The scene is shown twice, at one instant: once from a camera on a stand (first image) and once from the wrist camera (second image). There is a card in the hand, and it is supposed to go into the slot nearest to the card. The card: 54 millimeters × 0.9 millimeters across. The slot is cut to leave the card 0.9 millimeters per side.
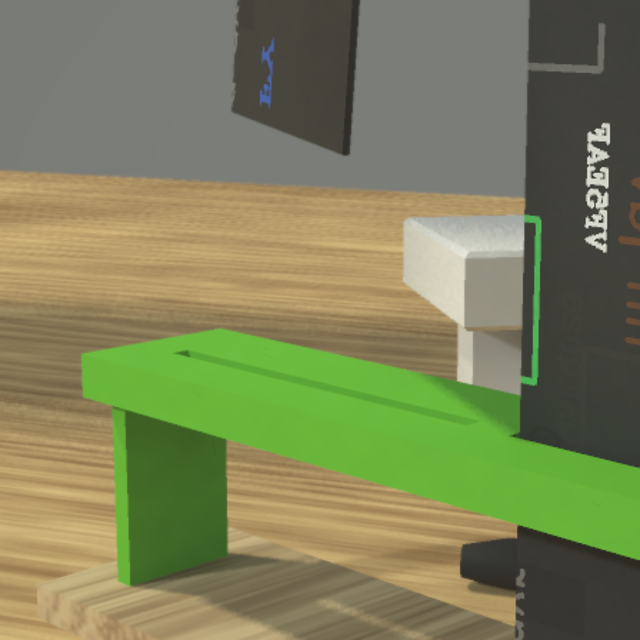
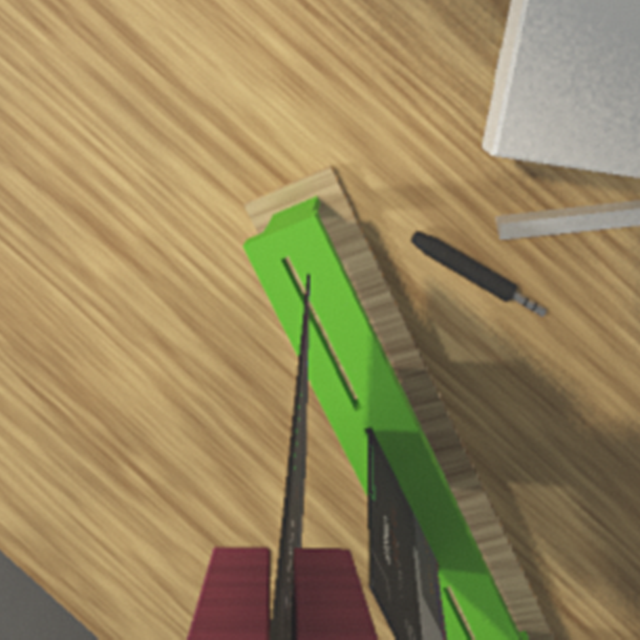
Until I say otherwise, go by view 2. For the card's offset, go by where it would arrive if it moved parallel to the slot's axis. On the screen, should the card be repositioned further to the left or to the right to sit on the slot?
It should be repositioned further to the right.
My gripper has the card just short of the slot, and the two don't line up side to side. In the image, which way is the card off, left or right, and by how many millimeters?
Left, 2.6 mm
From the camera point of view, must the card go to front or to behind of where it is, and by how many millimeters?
To behind, 7.7 mm
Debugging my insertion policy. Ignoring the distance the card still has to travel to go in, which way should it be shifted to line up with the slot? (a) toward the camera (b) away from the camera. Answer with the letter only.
b
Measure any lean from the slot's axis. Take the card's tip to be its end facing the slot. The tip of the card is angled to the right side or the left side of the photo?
It is angled to the left side.
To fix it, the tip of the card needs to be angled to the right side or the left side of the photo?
It needs to be angled to the right side.
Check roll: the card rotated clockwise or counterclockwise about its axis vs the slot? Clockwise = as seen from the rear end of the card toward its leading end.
Clockwise
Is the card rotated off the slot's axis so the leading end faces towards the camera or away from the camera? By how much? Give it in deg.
Towards, 1 degree
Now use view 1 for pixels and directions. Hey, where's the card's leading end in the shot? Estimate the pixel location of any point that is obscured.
[283, 131]
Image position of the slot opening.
[313, 384]
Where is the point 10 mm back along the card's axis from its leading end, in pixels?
[288, 54]
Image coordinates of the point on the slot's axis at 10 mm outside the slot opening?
[313, 309]
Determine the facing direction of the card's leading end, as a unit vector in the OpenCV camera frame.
[-0.08, 0.97, 0.21]
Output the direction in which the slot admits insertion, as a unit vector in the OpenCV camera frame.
[-0.01, 0.98, 0.21]
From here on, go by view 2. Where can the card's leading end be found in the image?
[306, 371]
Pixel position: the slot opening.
[322, 335]
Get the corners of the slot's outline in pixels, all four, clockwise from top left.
[280, 259], [288, 256], [362, 408], [355, 411]
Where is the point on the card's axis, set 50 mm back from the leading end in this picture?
[293, 557]
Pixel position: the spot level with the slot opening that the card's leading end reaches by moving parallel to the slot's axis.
[317, 311]
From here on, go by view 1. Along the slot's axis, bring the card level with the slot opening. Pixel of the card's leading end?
[285, 371]
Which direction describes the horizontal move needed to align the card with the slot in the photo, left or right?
Right
